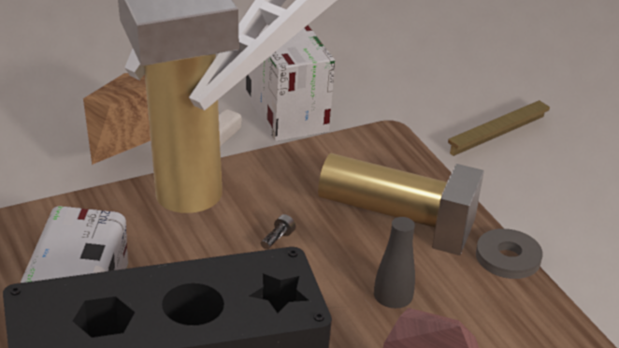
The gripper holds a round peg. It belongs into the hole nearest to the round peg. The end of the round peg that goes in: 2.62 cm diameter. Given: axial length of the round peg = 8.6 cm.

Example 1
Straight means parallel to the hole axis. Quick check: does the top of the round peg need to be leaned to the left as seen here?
No.

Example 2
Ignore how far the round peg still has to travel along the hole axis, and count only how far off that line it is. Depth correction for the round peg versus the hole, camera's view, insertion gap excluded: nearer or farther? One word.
farther

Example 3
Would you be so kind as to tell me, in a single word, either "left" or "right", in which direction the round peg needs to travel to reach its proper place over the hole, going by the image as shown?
right
